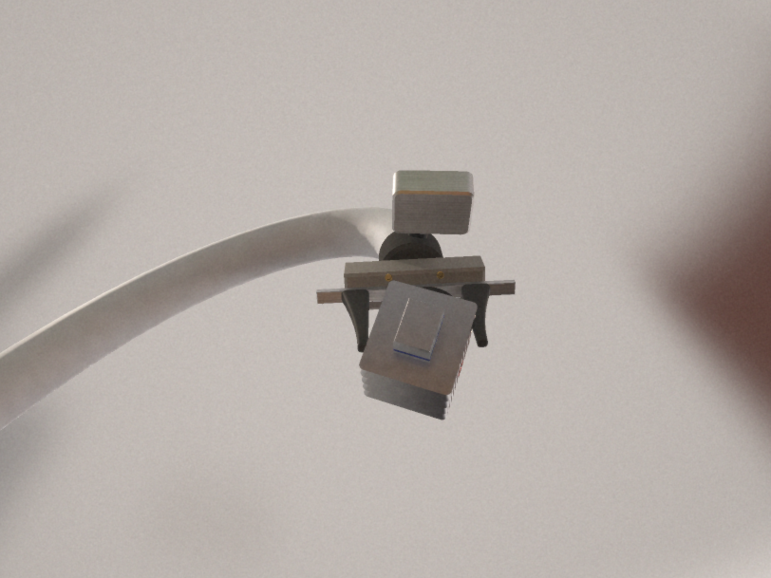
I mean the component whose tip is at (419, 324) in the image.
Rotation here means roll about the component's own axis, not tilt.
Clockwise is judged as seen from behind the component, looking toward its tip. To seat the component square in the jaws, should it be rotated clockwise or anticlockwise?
Clockwise

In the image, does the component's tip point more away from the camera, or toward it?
Toward
